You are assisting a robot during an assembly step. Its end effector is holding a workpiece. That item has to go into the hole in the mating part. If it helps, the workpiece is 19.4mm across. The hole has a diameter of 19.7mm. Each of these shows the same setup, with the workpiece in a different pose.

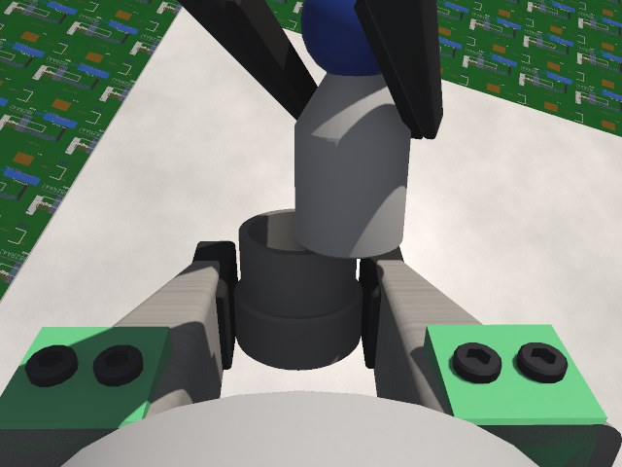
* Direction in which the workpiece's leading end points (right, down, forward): [0.00, 0.92, 0.40]

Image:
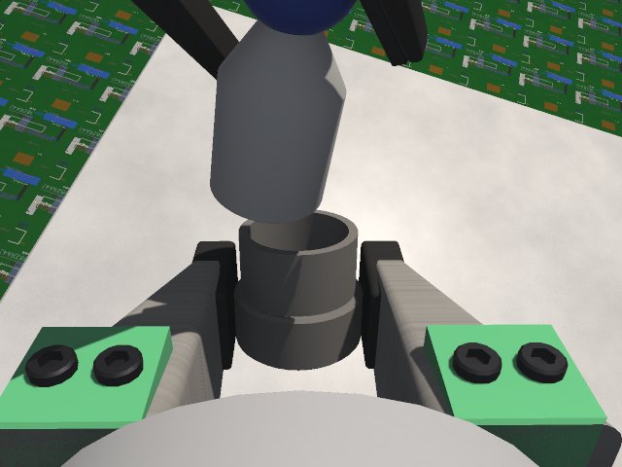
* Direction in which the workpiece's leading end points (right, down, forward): [-0.17, 0.76, 0.63]

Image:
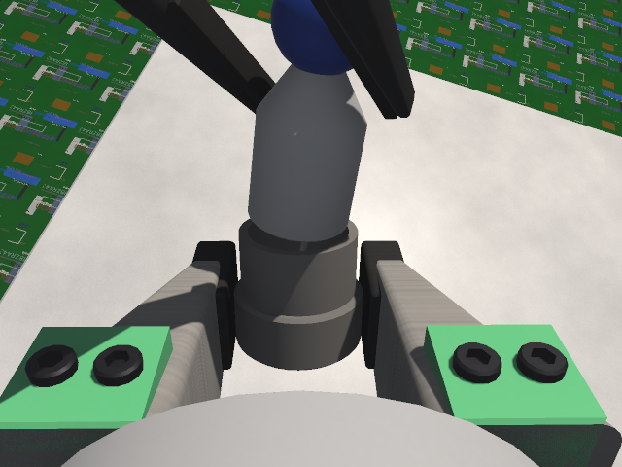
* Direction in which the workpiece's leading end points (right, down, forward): [-0.13, 0.84, 0.53]

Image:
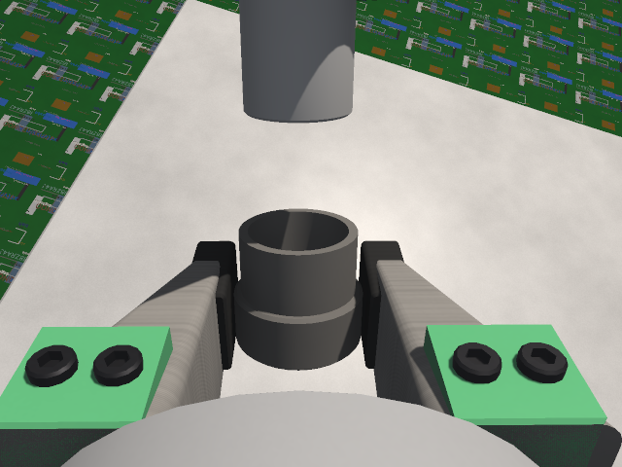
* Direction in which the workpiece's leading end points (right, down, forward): [0.00, 0.92, 0.40]

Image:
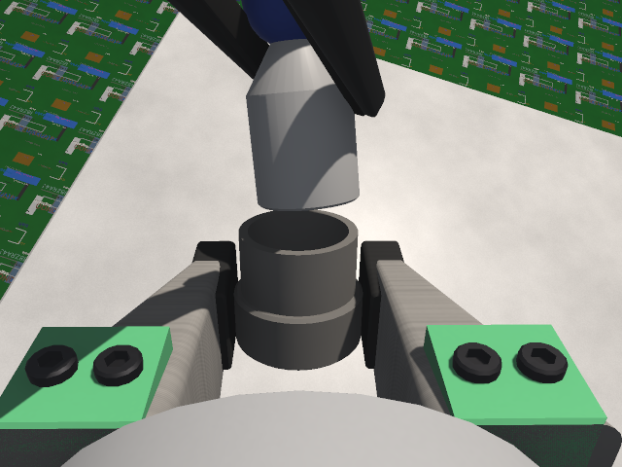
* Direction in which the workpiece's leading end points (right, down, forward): [0.09, 0.97, 0.24]

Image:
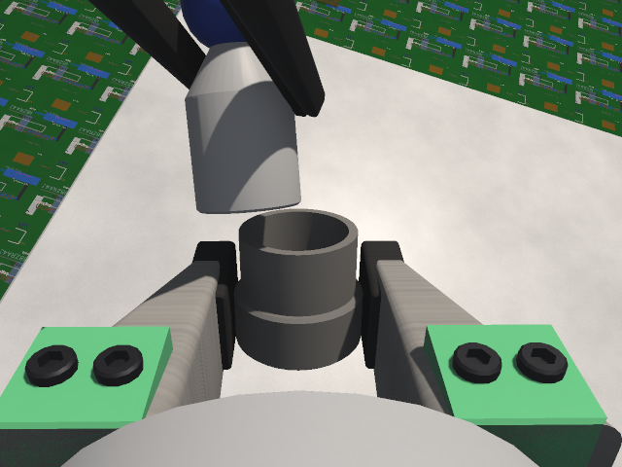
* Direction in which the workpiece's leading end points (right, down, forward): [0.08, 0.99, 0.15]
